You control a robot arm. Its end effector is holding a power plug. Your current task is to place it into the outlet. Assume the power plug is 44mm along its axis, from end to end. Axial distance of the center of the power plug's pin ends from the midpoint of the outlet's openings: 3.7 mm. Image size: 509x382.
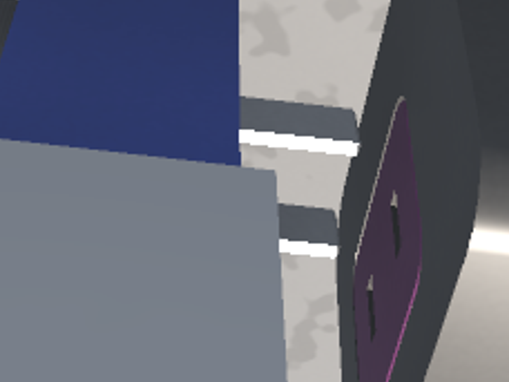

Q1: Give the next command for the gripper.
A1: Twist the power plug 10.6 degrees clockwise, as seen from its back end. Move the power plug 8 mm toward the bottom of the picture and 4 mm to the near side. Then slide it straight in.
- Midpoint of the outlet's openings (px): (383, 268)
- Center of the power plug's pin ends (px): (347, 183)
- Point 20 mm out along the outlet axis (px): (184, 245)
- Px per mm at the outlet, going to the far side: 1.9
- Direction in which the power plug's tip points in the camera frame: [0.99, 0.12, 0.02]
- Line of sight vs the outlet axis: 79.2 degrees
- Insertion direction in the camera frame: [0.99, 0.12, 0.02]
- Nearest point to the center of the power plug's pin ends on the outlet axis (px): (346, 263)
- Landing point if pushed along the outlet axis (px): (382, 187)
